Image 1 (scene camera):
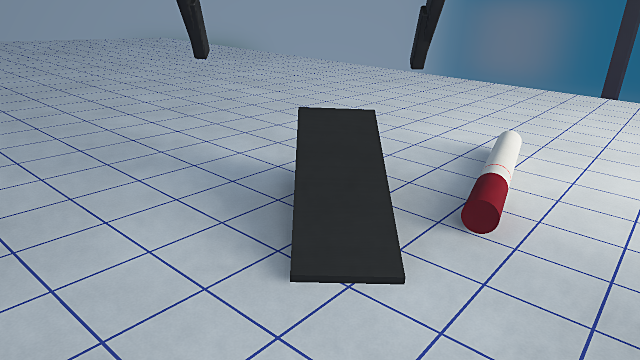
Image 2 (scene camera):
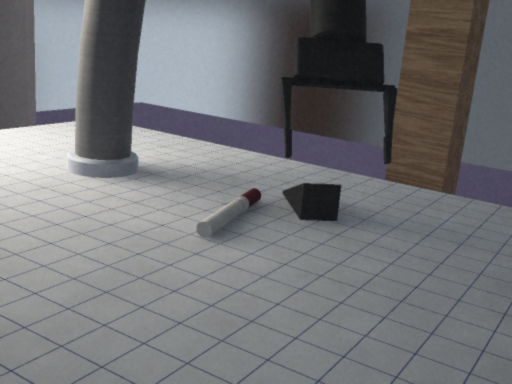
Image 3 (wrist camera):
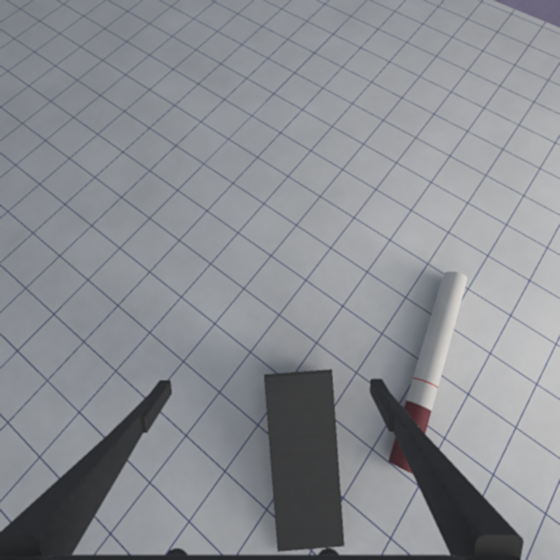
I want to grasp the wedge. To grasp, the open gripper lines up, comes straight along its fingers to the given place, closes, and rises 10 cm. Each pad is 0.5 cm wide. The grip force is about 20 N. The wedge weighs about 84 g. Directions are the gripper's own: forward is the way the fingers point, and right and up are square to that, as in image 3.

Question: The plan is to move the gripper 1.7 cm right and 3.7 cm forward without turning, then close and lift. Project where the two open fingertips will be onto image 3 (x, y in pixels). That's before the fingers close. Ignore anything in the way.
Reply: (219, 355) and (380, 354)

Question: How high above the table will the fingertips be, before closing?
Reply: 3.4 cm

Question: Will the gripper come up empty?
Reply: Yes

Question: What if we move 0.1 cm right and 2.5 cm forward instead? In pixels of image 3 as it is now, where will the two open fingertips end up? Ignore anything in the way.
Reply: (188, 364) and (359, 362)

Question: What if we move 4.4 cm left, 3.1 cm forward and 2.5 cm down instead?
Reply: (123, 397) and (282, 396)

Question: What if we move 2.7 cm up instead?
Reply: (167, 337) and (371, 335)

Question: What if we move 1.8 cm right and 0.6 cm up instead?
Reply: (206, 376) and (405, 375)
